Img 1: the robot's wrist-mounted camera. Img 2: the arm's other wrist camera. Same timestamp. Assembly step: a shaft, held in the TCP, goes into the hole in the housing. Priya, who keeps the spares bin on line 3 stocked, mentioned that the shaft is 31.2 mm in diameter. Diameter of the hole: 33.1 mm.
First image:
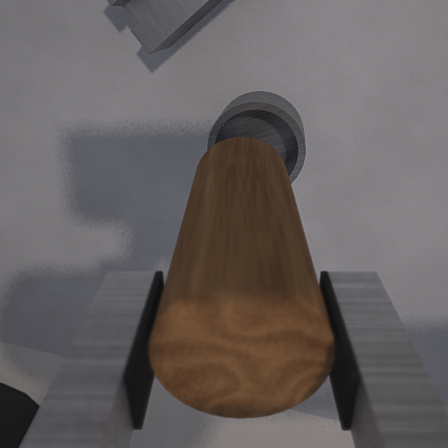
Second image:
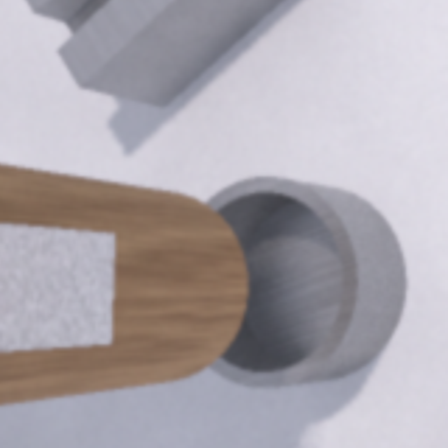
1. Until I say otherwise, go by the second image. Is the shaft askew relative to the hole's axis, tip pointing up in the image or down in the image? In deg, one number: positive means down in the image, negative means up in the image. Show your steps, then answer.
Tip at [159, 286]
10 mm back along its center line: [128, 286]
If it were straight, that would be at [122, 285]
The difference has a component of 0.0 px down in the image
At about 6.45 px/mm, that's 0.0 / 6.45 = 0.0 mm
Its tail end leans asin(0.0 / 10) = 0° that way
Answer: 0
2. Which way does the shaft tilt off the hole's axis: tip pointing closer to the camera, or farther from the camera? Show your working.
If it were straight, the shaft would be seen about 35° from end-on
It's seen about 28° from end-on
Its tail end leans 35 - 28 = 7° closer to the camera, so its tip points farther from the camera
Answer: Farther
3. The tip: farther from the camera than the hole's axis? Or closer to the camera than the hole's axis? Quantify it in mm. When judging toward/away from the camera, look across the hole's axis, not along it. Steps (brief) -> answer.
The second image: tip at [159, 286], hole at [262, 281]
The first image: tip at [241, 182], hole at [255, 152]
Let g be the gap along the axis, d the offset away from the second image's camera, and s the offset downward in the second image
s ≈ 1.1 mm
In the second image it looks 16.5 mm out along the axis: 0.5 g + 0.86 d = 16.5
In the first image it looks -2.2 mm across the axis (right is positive): -0.97 d + 0.22 s = -2.2
Solving: g = 28.7 mm, d = 2.5 mm
Answer: 2.5 mm farther
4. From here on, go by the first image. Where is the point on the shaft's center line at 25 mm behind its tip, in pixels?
[241, 216]
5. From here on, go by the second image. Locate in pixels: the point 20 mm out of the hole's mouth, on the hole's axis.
[202, 280]
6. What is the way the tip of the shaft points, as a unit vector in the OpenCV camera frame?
[0.27, 0.05, 0.96]
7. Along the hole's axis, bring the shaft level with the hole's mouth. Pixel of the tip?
[250, 287]
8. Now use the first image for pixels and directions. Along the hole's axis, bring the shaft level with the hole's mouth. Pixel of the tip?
[249, 154]
